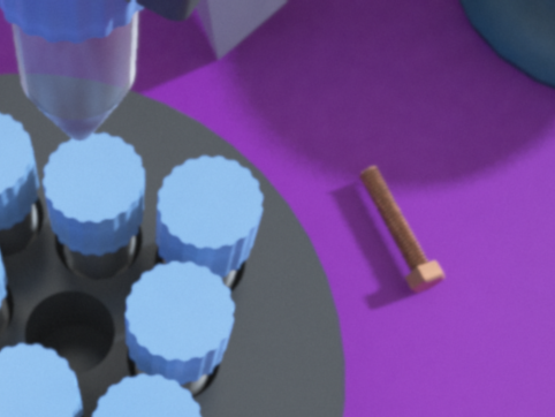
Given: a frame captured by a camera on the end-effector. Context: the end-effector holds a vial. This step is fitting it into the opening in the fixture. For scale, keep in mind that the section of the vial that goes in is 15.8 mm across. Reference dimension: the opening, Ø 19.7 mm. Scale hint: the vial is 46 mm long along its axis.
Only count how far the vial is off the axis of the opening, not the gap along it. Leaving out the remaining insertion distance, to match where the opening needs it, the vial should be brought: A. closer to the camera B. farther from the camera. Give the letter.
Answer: A
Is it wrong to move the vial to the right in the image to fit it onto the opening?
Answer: Yes
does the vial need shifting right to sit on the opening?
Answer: no
